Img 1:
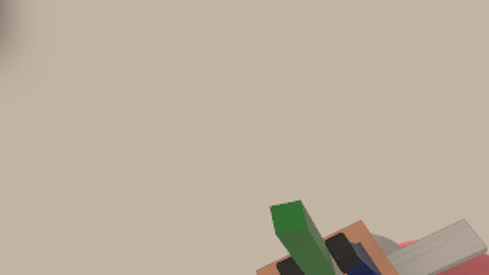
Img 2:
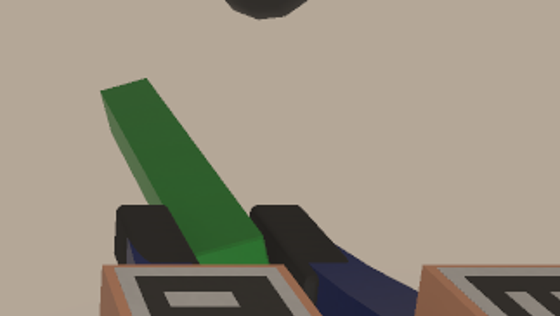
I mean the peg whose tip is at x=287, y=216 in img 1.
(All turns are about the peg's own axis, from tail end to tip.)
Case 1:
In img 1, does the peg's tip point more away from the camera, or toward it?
toward
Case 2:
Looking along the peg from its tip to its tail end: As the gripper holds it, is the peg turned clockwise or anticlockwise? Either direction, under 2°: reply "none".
clockwise
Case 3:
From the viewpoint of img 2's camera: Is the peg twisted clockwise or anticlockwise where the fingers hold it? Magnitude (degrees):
17° anticlockwise
